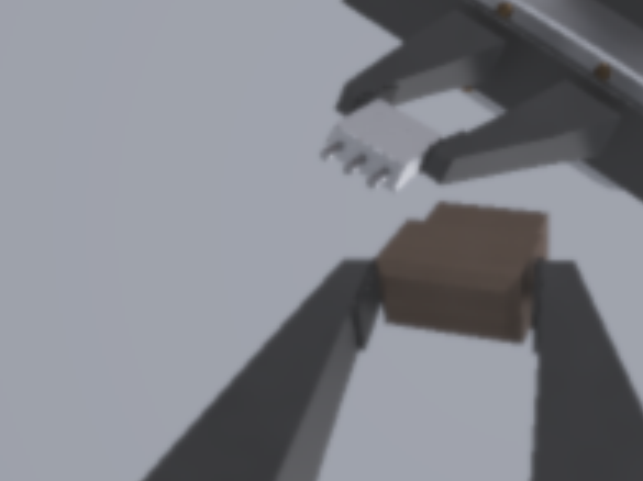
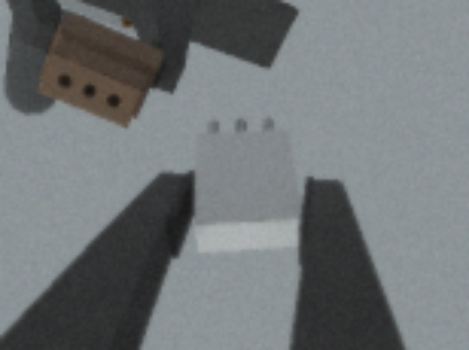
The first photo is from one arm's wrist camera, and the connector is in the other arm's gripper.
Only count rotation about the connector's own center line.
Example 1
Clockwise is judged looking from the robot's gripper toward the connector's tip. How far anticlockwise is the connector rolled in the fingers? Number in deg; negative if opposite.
-1

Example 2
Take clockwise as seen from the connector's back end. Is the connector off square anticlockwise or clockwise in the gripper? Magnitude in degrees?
Clockwise, 1 degree

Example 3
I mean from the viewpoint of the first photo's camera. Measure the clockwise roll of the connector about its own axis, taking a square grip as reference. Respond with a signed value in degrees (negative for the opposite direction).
-1
